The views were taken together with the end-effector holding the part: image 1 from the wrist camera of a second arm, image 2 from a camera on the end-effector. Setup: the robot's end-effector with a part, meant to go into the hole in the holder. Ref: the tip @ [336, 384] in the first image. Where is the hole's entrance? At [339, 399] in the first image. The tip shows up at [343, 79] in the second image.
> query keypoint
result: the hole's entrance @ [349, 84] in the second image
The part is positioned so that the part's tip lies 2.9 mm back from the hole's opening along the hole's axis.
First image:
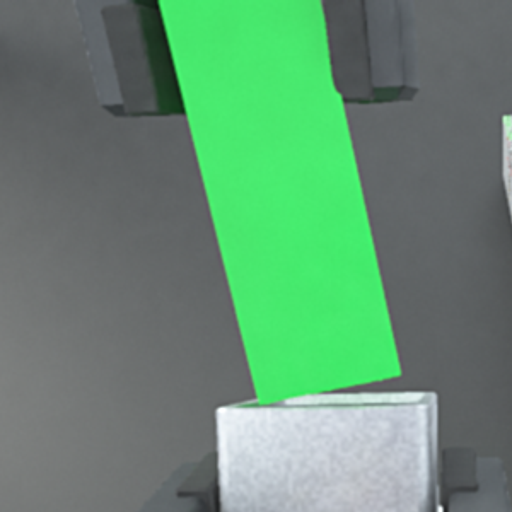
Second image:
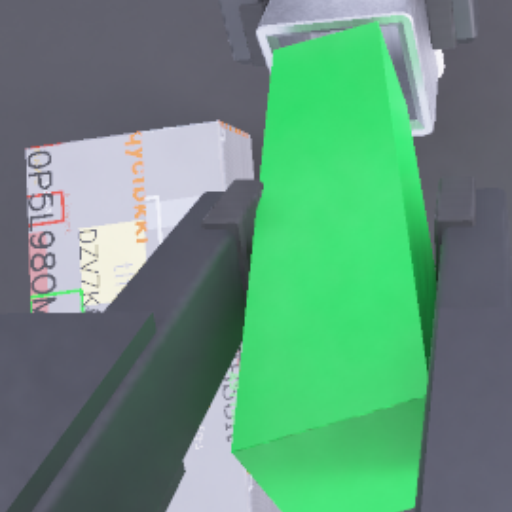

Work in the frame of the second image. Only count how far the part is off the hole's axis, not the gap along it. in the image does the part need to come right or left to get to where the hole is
right
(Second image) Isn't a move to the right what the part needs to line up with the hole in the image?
Yes
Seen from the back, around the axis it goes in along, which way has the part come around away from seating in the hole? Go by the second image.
Counterclockwise
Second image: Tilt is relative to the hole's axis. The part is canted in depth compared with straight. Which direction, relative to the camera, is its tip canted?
Away from the camera
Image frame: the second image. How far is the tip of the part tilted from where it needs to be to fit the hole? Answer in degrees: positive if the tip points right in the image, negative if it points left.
-8.4°
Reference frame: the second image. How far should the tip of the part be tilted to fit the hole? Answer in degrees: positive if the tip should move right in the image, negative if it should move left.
+8.4°
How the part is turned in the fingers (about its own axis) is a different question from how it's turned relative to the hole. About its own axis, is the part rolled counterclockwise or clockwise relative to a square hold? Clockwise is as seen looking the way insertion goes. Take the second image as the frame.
Counterclockwise
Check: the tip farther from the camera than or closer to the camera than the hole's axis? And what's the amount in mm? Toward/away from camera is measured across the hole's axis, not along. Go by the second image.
3.3 mm closer
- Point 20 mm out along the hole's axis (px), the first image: [336, 287]
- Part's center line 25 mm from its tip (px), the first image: [303, 240]
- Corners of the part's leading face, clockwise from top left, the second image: [273, 50], [377, 20], [406, 106], [311, 133]
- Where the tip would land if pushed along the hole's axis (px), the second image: [344, 71]
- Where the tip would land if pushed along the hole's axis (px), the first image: [337, 401]
